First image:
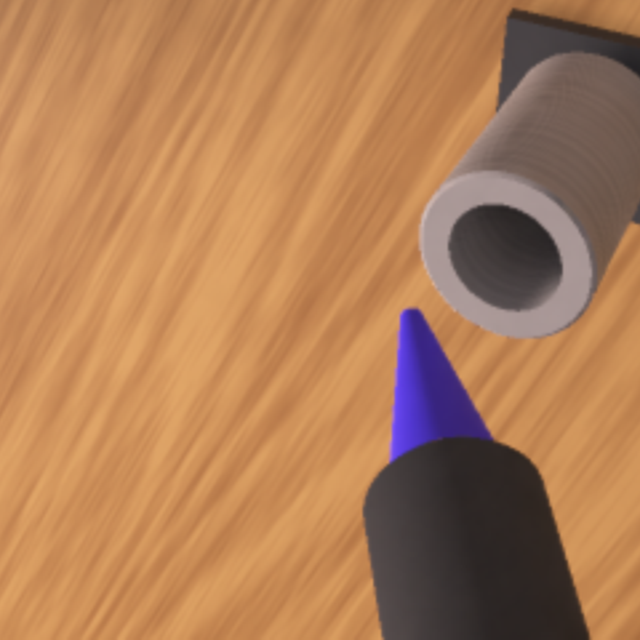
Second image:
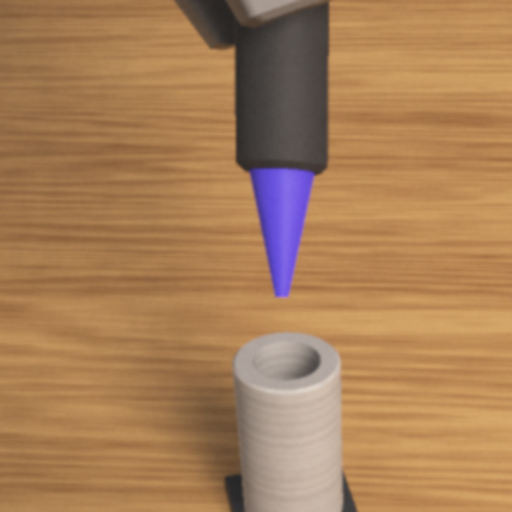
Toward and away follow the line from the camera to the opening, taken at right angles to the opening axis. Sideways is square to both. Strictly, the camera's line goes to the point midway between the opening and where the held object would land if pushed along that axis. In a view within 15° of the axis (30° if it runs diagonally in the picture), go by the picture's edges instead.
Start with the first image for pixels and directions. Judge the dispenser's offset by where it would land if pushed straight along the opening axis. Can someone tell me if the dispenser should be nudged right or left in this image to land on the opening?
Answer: It should be nudged right.

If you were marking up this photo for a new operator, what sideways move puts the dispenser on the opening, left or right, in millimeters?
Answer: Right, 3.7 mm

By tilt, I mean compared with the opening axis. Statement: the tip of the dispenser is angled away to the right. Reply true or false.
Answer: false

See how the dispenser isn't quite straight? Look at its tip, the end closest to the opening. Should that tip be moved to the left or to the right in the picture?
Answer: Right

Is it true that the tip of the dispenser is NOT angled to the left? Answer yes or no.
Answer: no
